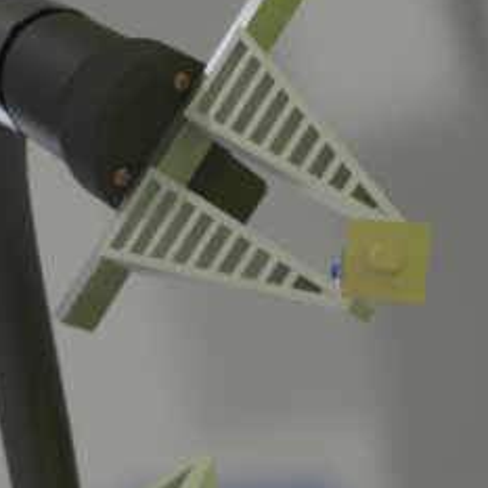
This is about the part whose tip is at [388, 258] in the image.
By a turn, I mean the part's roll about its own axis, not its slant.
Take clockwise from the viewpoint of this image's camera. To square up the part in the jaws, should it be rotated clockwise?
Yes
